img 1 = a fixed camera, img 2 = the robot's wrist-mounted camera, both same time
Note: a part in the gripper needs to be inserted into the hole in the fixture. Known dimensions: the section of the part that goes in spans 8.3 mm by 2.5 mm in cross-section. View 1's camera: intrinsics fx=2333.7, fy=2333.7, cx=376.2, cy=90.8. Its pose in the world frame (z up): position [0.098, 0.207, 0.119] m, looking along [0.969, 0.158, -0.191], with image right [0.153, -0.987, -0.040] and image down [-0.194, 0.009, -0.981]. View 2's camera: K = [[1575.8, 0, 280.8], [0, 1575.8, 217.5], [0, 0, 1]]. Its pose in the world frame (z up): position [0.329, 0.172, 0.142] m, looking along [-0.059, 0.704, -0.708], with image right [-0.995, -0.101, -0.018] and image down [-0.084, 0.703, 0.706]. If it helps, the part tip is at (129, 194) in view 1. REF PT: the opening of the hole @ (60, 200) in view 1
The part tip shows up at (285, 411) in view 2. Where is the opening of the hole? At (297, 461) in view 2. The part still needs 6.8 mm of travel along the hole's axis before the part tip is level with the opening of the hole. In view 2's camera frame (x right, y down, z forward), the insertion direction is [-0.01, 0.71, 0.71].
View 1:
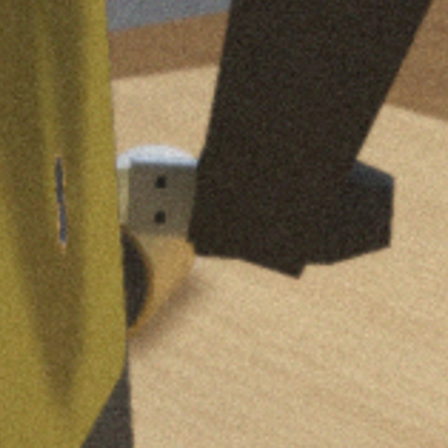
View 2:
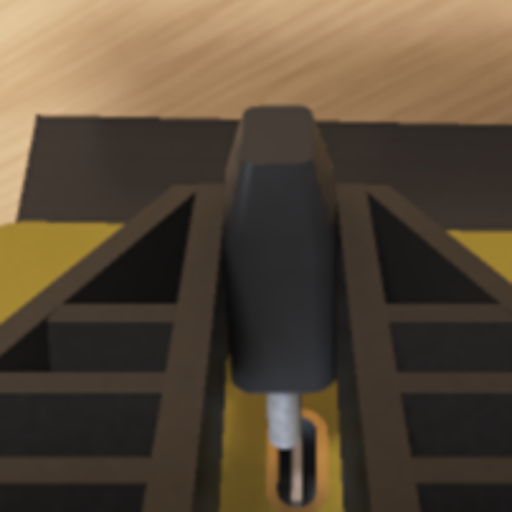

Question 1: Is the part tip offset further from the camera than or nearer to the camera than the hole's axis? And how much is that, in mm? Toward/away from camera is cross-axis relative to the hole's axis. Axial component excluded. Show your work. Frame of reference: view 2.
View 2: tip at (285, 411), hole at (297, 461)
View 1: tip at (129, 194), hole at (60, 200)
Let g be the gap along the axis, d the offset away from view 2's camera, and s the offset to the right in view 2
s ≈ -1.1 mm
In view 2 it looks 3.8 mm out along the axis: 0.59 g + 0.81 d + 0.01 s = 3.8
In view 1 it looks 6.9 mm out along the axis: 0.98 g + 0.05 d - 0.2 s = 6.9
Solving: g = 6.8 mm, d = -0.3 mm
Answer: Nearer, 0.3 mm
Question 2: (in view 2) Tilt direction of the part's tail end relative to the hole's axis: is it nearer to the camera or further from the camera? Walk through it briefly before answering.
If it were straight, the part would be seen about 38° from end-on
It's seen about 44° from end-on
Its tail end leans 44 - 38 = 6° further from the camera, so its tip points nearer to the camera
Answer: Further
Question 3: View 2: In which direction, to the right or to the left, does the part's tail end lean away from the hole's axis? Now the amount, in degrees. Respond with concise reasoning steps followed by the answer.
Tip at (285, 411)
20 mm back along its center line: (279, 211)
If it were straight, that would be at (289, 230)
The difference has a component of 10.5 px to the left
At about 14.42 px/mm, that's 10.5 / 14.42 = 0.7 mm
Its tail end leans asin(0.7 / 20) = 2° that way, so its tip points to the right
Answer: Left, 2°
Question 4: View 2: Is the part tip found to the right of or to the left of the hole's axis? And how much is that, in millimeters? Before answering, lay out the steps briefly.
Tip at (285, 411), hole at (297, 461)
Gap along the axis ≈ 6.8 mm
Pushed straight in, it lands at (283, 463)
Its miss has a component of 13.3 px to the left
Scale that way ≈ 12.35 px/mm
Offset = 13.3 / 12.35 = 1.1 mm
Answer: Left, 1.1 mm
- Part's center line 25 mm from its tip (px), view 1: (376, 210)
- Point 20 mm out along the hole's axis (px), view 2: (302, 294)
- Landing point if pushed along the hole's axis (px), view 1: (62, 196)
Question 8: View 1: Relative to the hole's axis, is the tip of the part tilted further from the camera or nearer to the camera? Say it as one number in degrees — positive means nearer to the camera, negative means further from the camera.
3
